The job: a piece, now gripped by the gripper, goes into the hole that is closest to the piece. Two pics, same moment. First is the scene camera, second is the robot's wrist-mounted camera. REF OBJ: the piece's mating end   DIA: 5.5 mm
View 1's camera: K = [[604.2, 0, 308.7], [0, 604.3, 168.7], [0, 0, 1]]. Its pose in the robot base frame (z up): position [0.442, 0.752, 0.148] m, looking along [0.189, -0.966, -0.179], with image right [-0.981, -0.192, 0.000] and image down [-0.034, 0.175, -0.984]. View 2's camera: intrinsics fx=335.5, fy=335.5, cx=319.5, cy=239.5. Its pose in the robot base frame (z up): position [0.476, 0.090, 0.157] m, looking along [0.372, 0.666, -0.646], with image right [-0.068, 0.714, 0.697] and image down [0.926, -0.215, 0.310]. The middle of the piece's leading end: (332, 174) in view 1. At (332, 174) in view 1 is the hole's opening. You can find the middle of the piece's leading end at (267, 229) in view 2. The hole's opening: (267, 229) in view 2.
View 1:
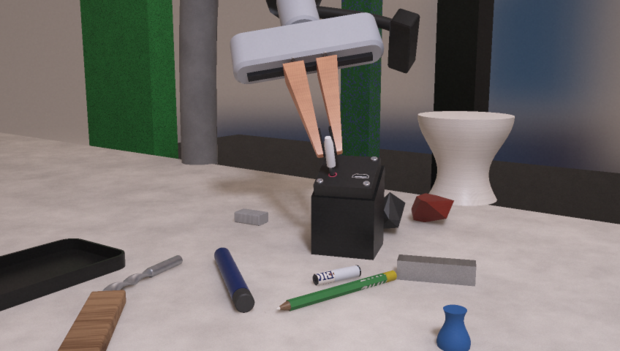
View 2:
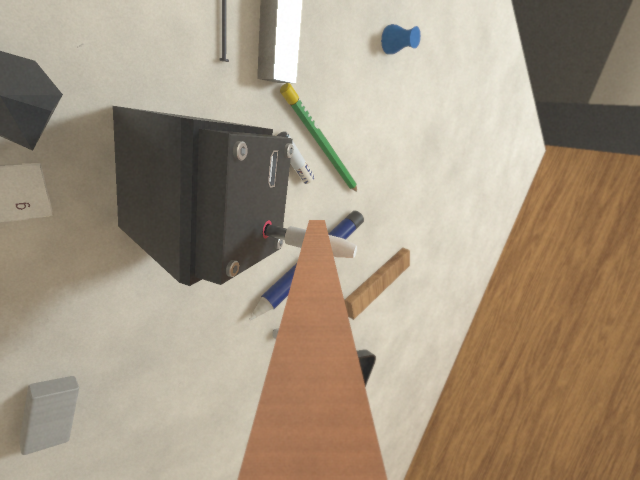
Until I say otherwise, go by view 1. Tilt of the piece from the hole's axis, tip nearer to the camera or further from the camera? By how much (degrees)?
0 degrees
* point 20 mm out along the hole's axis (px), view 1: (330, 157)
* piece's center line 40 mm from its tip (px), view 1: (328, 139)
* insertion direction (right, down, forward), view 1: [0.12, 0.81, 0.57]
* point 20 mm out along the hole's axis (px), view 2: (306, 239)
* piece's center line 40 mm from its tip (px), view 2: (349, 250)
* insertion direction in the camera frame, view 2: [-0.93, -0.23, 0.28]
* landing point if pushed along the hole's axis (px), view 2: (267, 229)
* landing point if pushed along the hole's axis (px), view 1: (332, 174)
